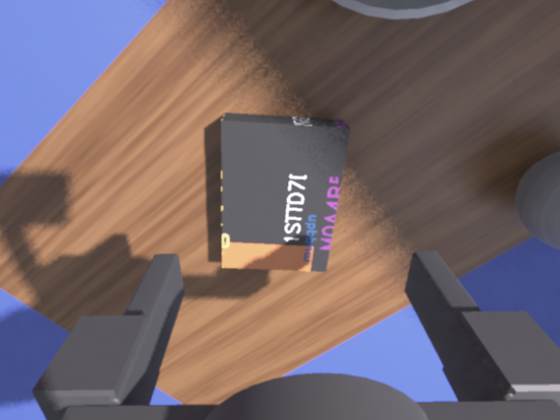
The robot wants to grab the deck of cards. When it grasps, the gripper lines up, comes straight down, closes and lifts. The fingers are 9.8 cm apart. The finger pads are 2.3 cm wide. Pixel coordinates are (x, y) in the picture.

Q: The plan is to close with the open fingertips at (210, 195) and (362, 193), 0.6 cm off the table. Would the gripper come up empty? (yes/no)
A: no
